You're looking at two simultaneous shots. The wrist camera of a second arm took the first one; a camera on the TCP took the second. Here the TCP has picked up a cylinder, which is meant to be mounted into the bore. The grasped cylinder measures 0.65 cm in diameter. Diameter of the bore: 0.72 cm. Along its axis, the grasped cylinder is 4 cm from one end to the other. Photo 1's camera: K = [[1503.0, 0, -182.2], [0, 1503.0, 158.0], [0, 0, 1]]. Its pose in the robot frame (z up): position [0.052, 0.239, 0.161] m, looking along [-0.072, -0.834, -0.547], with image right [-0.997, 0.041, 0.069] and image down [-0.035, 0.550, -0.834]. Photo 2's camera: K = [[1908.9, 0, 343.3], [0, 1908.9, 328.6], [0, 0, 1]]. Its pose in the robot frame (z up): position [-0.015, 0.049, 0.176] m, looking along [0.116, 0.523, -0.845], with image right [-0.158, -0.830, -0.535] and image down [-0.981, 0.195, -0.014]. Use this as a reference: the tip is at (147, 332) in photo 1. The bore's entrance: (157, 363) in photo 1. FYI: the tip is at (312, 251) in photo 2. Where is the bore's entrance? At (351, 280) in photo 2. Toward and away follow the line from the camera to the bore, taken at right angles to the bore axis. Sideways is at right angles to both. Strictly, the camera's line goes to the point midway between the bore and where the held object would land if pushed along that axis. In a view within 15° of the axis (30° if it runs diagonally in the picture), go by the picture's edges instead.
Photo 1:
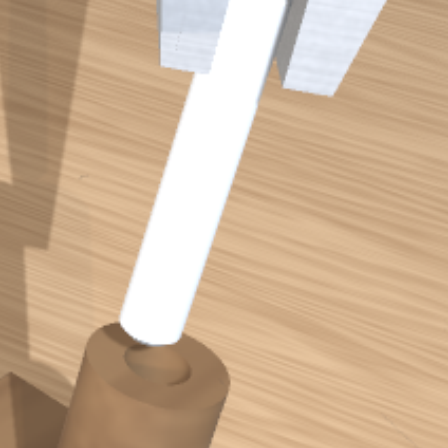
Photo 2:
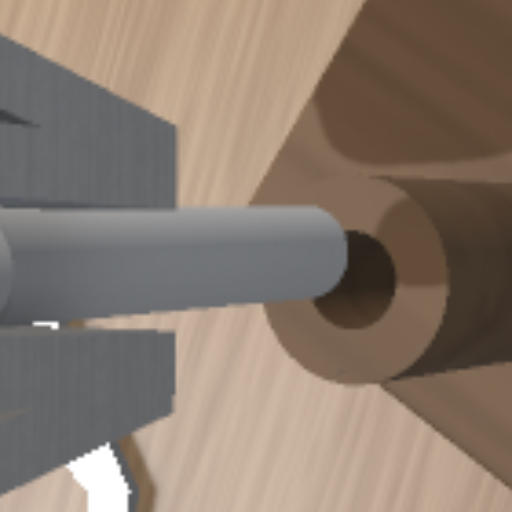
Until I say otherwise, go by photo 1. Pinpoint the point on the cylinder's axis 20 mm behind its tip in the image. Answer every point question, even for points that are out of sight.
(201, 167)
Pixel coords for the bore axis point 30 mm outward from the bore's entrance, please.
(235, 114)
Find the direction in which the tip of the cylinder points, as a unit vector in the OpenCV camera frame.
[-0.15, 0.86, 0.48]
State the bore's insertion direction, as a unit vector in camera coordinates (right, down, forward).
[-0.14, 0.87, 0.48]
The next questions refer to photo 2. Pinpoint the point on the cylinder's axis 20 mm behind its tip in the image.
(158, 259)
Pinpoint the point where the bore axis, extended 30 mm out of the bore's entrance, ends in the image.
(117, 292)
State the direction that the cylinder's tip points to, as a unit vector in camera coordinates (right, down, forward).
[0.46, -0.06, 0.88]
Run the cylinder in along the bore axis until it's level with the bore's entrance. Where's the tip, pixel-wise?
(340, 251)
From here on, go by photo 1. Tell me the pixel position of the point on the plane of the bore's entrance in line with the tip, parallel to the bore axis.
(138, 364)
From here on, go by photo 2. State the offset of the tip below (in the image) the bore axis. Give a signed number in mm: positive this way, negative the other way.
-2
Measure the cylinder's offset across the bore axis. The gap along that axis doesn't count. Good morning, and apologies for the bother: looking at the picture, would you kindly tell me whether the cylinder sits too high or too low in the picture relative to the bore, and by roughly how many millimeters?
Too high, by 2 mm
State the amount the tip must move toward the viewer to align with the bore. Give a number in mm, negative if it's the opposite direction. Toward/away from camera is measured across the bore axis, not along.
1
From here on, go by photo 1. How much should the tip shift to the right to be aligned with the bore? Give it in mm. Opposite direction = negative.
2
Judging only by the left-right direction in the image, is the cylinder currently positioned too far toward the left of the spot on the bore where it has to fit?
Yes
